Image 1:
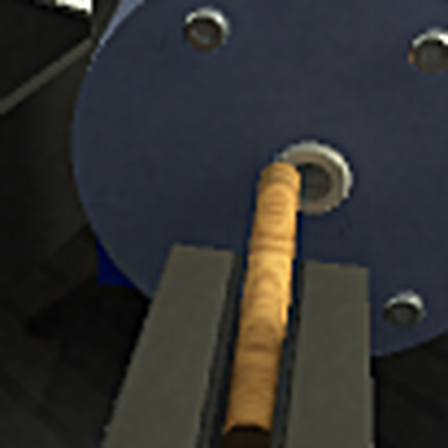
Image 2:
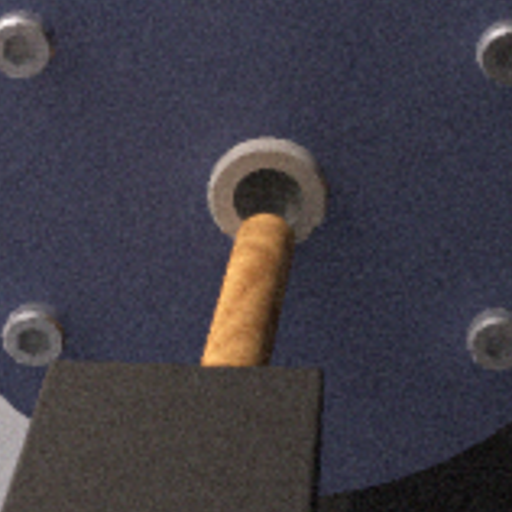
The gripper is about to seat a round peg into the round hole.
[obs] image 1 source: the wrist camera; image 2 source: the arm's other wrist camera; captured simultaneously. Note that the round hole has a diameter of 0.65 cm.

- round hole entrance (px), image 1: [309, 182]
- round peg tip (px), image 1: [280, 179]
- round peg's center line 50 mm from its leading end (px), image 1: [252, 417]
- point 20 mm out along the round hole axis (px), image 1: [298, 269]
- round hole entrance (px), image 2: [268, 199]
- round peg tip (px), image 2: [266, 240]
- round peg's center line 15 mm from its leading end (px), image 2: [243, 335]
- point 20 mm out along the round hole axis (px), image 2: [248, 332]
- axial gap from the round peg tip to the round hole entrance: 0 mm
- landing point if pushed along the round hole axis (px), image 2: [266, 238]
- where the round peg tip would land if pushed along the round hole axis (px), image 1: [280, 178]
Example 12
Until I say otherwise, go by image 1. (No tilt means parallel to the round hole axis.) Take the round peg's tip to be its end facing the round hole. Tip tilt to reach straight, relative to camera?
3° toward the camera.
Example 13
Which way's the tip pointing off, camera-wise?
Away from the camera.
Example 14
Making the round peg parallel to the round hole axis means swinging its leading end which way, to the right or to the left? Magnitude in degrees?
right, 1°
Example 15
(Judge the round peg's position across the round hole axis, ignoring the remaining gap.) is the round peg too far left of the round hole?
yes
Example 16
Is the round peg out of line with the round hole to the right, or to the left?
left
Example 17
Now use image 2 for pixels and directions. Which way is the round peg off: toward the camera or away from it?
Away from the camera, 4 mm.
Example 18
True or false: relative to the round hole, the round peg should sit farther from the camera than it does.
False
